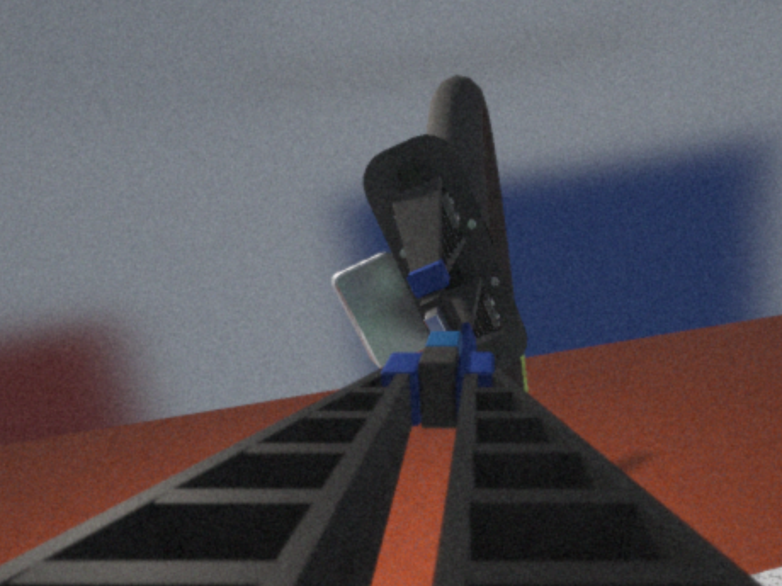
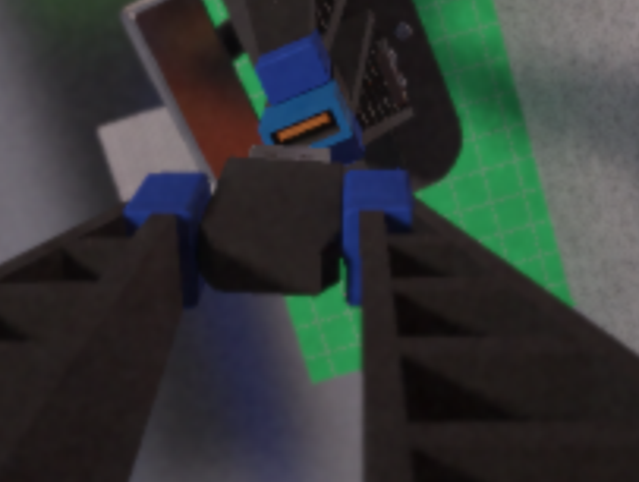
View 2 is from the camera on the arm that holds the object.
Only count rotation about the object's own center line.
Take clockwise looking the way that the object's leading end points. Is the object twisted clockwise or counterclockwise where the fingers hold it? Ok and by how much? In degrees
Clockwise, 4°

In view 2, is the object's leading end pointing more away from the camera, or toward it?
Away
